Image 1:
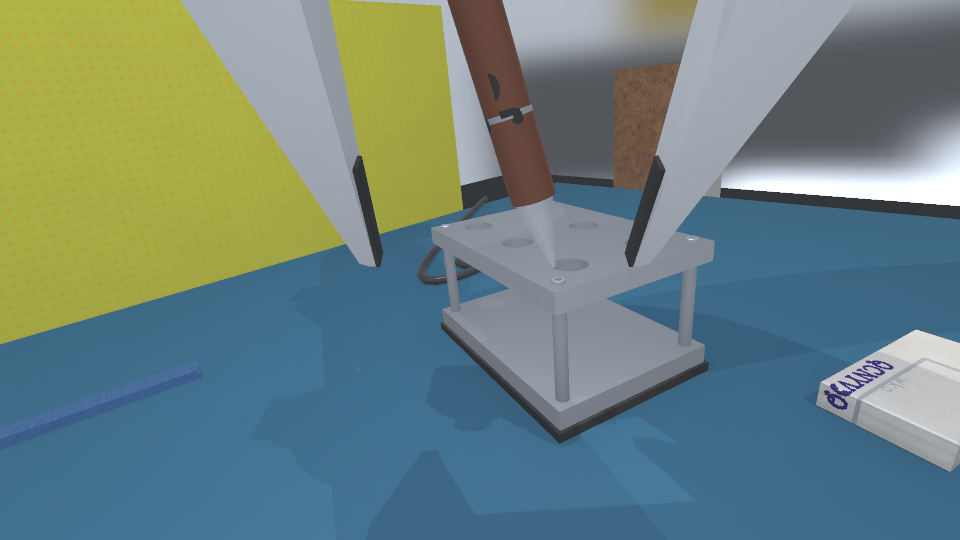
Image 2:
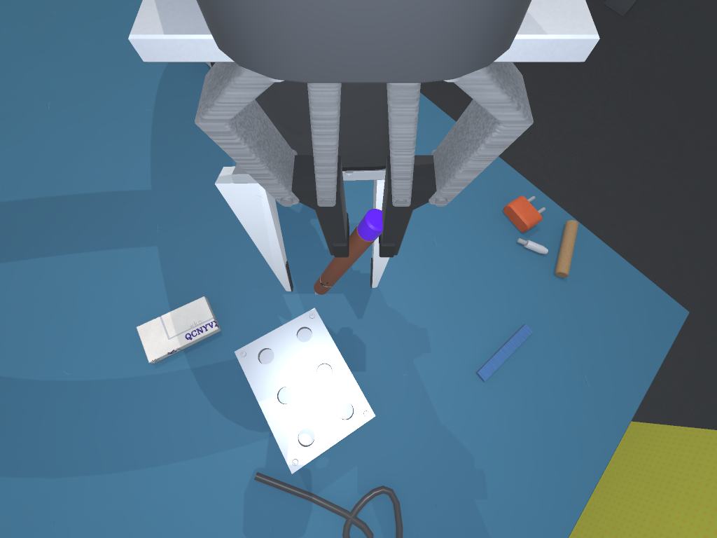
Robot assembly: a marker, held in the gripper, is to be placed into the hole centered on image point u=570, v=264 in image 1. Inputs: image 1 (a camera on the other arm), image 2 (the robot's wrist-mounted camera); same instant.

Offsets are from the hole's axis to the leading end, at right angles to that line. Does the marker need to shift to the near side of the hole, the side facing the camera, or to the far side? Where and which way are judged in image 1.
far
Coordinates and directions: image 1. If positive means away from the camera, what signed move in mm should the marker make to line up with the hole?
+33 mm
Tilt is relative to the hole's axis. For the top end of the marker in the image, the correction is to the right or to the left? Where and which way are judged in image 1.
right
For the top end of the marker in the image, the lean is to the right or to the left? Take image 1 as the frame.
left
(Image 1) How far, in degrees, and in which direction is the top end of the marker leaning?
13° to the left
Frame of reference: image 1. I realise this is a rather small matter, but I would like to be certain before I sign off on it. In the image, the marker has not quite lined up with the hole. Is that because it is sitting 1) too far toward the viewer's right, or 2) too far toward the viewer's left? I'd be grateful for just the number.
2
